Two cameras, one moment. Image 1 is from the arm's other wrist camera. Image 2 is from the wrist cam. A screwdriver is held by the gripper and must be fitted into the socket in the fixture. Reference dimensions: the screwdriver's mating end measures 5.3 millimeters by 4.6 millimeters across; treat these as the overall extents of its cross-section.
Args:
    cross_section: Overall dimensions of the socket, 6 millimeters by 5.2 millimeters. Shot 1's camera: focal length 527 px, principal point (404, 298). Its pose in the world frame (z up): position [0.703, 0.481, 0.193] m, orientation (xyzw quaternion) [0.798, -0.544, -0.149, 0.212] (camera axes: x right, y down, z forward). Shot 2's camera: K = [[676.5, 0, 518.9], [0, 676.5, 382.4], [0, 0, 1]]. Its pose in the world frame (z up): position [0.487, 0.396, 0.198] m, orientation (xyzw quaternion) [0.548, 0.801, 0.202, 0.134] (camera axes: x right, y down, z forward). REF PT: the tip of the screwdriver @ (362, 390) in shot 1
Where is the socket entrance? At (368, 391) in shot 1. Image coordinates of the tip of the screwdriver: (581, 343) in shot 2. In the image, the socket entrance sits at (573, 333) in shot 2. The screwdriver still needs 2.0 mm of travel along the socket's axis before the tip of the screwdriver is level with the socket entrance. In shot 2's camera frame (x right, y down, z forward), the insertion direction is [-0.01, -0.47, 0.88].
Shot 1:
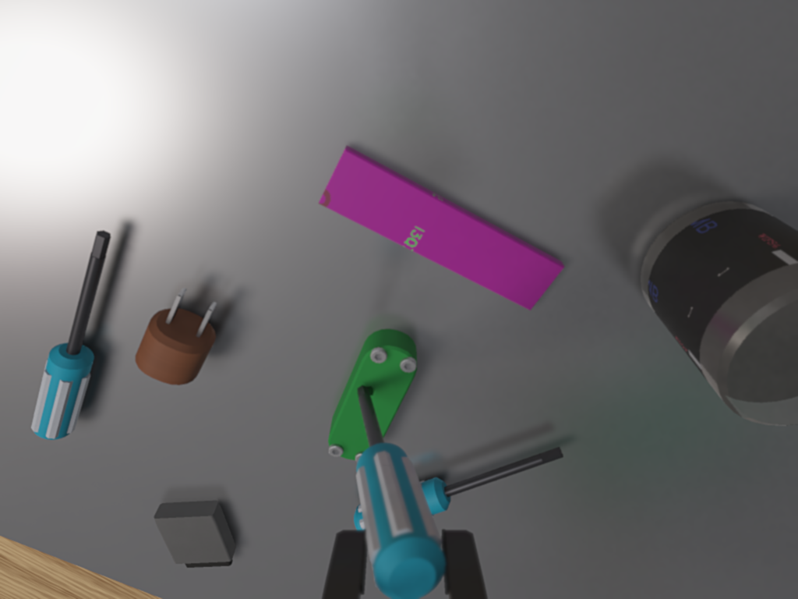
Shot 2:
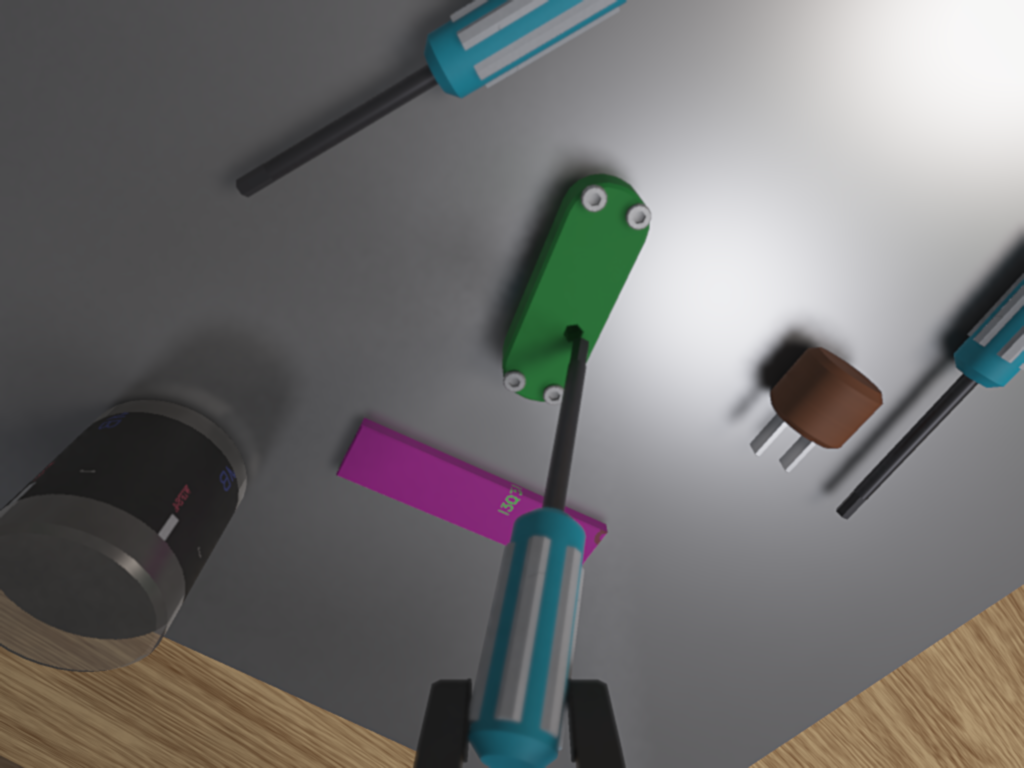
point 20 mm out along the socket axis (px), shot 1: (365, 423)
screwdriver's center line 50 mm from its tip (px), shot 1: (377, 445)
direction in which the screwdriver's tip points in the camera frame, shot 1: [-0.18, -0.20, 0.96]
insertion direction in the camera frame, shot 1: [0.01, -0.50, 0.87]
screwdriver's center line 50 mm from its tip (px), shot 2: (558, 479)
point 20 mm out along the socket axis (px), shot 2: (578, 363)
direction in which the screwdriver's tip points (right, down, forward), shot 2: [0.18, -0.71, 0.68]
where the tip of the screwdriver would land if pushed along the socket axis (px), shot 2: (580, 340)
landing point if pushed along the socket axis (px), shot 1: (362, 387)
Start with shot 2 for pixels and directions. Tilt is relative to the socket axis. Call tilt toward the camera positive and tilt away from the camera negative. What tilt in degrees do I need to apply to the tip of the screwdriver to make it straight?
-15°
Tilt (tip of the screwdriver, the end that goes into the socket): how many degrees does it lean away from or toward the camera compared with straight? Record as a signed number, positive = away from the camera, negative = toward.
-15°
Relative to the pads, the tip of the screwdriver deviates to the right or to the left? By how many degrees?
right, 10°
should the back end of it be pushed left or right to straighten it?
right
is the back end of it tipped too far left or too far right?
left
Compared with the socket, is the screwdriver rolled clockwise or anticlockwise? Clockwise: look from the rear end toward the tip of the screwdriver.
anticlockwise
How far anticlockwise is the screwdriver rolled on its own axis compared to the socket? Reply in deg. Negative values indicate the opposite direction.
21
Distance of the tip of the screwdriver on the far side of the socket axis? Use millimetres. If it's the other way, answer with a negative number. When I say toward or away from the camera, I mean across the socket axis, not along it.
2.8
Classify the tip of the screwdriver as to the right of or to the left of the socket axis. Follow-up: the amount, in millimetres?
right, 1.8 mm
